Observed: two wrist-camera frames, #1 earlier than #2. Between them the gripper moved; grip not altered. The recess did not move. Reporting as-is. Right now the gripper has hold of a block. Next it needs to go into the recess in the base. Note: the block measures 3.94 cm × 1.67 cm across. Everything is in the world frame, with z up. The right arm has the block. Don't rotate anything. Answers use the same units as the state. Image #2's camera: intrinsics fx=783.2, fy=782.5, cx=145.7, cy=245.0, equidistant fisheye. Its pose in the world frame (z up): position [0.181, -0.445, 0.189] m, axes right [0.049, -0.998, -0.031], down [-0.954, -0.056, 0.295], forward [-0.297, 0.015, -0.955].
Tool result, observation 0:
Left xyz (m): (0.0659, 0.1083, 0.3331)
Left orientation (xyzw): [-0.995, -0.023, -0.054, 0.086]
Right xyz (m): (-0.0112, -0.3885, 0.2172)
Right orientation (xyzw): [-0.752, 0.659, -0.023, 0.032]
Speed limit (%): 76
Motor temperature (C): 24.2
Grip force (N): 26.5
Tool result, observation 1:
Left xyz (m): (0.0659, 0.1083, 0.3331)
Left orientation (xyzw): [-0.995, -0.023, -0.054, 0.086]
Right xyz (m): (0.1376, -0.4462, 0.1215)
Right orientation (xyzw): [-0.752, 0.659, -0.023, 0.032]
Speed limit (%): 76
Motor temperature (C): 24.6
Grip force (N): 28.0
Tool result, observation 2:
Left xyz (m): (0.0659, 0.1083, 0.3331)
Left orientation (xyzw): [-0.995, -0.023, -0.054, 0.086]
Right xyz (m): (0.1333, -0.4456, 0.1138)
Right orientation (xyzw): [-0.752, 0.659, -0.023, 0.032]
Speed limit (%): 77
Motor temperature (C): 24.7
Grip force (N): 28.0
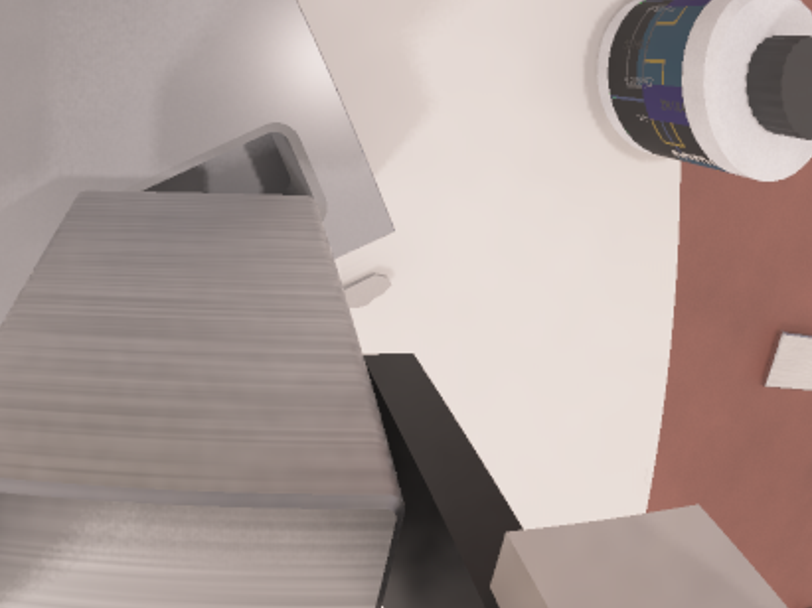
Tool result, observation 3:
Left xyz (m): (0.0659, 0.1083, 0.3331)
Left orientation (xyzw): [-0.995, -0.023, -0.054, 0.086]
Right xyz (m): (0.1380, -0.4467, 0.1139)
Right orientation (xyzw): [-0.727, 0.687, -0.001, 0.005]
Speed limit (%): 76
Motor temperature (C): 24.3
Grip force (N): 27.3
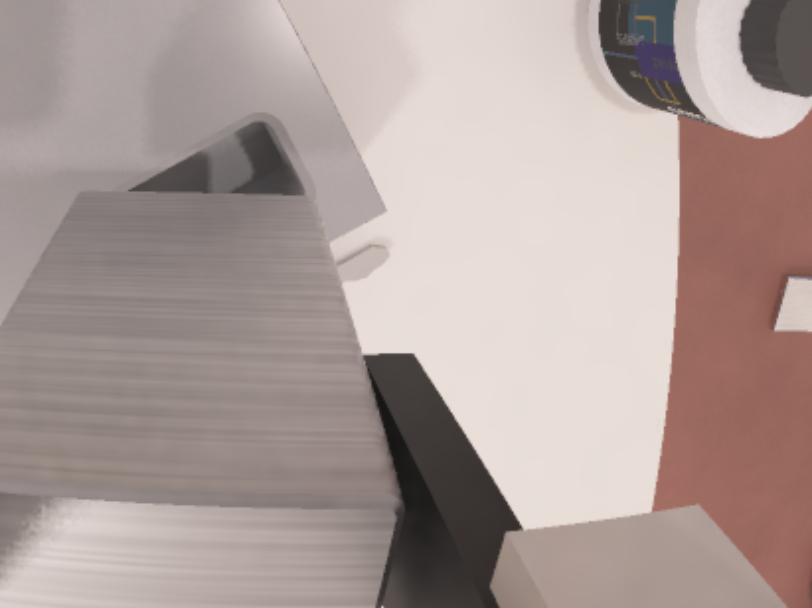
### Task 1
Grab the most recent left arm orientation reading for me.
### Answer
[-0.995, -0.023, -0.054, 0.086]
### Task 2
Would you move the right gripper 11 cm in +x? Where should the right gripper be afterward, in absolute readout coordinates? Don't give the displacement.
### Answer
(0.2480, -0.4467, 0.1139)
